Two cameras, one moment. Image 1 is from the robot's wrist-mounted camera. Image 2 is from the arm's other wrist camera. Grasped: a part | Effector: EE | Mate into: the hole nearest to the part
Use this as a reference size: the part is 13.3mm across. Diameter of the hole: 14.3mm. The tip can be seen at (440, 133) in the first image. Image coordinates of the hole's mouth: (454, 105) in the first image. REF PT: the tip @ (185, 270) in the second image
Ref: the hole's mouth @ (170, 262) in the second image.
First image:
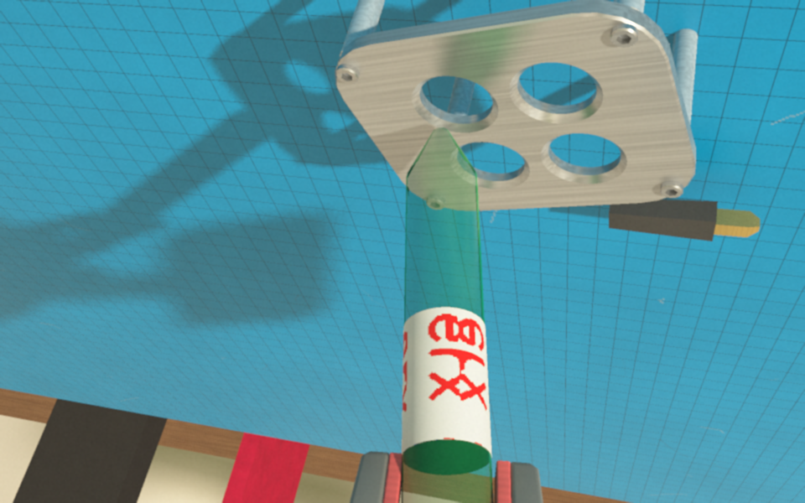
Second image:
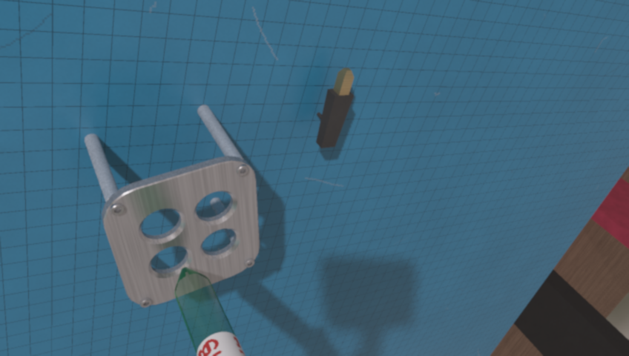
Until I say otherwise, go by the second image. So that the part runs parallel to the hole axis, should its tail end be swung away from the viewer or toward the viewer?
away
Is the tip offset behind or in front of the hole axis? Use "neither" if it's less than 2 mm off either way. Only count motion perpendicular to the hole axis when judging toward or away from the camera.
behind
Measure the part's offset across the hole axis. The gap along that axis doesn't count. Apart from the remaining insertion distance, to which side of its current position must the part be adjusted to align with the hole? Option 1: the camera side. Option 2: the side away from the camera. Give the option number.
1
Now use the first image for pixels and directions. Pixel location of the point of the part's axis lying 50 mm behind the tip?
(444, 358)
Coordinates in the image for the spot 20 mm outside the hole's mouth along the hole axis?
(433, 192)
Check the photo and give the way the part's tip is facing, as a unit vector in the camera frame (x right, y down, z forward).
[0.01, -0.80, 0.59]
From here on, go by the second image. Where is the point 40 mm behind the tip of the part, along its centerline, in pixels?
(214, 339)
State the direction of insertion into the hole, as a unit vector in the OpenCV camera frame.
[-0.47, -0.60, 0.64]
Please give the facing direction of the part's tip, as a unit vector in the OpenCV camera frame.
[-0.43, -0.42, 0.80]
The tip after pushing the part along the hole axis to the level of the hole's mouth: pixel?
(182, 265)
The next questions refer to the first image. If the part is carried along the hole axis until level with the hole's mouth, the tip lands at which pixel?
(444, 120)
